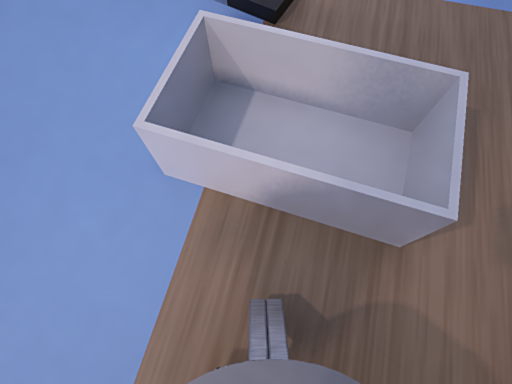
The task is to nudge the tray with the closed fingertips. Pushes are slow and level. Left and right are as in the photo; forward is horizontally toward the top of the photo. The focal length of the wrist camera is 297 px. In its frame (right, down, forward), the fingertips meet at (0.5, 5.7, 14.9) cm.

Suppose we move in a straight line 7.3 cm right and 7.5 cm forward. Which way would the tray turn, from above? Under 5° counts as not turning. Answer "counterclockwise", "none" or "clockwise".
counterclockwise

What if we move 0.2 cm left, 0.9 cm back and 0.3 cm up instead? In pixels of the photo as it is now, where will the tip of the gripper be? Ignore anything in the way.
(261, 324)

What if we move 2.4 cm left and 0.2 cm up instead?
(216, 305)

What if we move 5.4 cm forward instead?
(264, 204)
